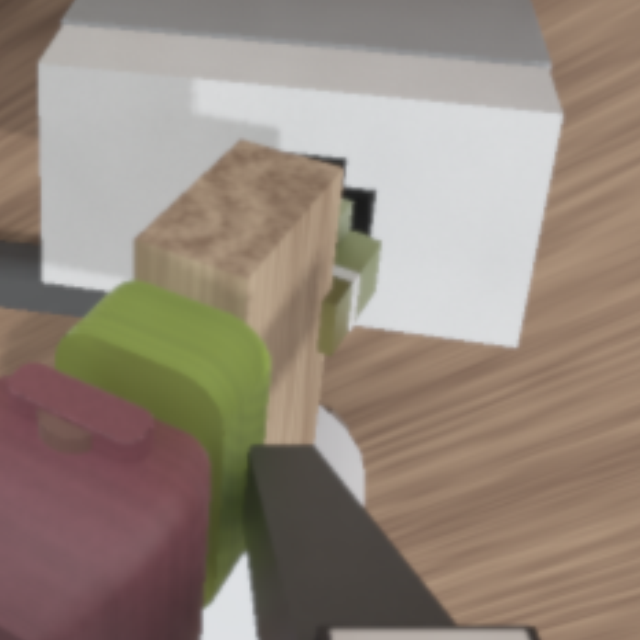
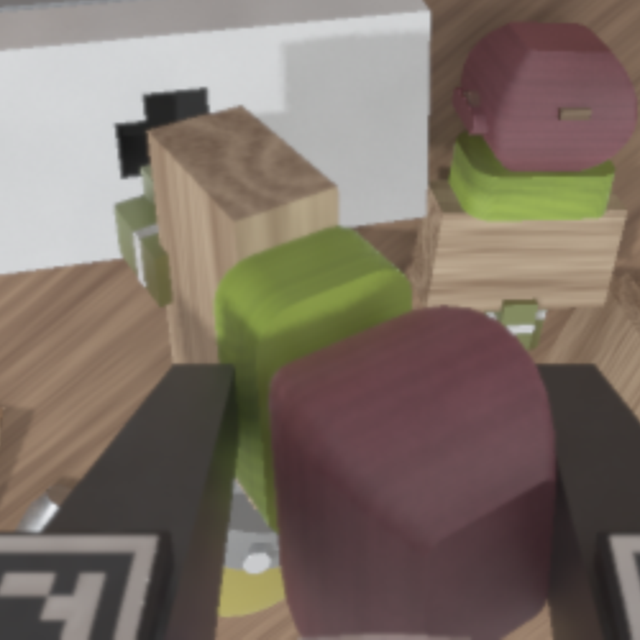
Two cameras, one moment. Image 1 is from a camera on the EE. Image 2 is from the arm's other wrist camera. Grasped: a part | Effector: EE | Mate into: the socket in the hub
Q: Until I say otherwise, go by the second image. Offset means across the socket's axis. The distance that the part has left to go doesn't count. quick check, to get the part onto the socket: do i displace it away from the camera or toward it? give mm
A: toward the camera, 3.2 mm
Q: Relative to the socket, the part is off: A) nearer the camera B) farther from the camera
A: B
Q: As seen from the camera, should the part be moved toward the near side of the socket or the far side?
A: near
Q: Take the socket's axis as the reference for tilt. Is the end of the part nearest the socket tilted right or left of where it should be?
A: left
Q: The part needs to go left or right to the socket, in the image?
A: Right
